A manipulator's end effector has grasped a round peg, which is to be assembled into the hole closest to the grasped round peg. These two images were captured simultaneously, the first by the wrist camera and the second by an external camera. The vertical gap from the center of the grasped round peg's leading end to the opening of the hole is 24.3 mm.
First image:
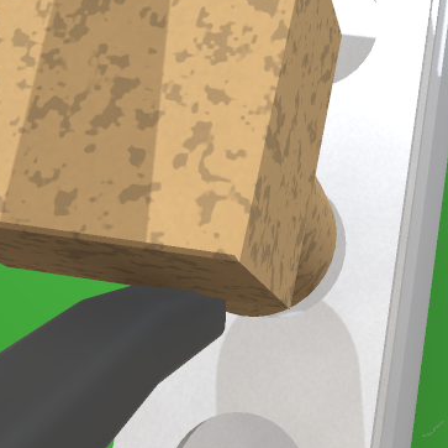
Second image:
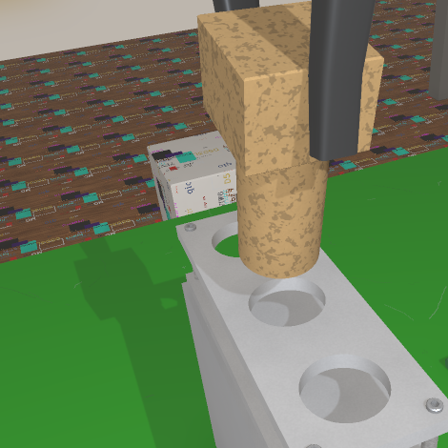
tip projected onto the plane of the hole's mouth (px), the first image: (284, 243)
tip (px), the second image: (279, 249)
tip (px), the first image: (258, 236)
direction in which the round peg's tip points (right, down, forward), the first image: [0.09, 0.37, 0.92]
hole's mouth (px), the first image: (275, 245)
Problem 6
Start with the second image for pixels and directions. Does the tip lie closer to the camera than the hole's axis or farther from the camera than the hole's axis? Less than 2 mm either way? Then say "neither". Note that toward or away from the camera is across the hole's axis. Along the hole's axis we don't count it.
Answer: neither
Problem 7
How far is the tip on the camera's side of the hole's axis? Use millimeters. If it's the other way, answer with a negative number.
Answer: 1
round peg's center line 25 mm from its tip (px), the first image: (224, 198)
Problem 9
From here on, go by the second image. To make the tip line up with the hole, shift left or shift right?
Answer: right
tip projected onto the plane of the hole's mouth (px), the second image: (283, 302)
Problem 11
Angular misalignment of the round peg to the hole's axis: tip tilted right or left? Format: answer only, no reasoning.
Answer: left
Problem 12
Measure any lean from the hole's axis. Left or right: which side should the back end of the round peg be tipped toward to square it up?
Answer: Left
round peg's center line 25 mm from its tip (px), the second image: (281, 192)
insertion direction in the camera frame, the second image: [0.05, 0.79, 0.62]
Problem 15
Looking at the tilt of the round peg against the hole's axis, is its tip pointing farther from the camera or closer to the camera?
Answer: farther
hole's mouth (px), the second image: (286, 300)
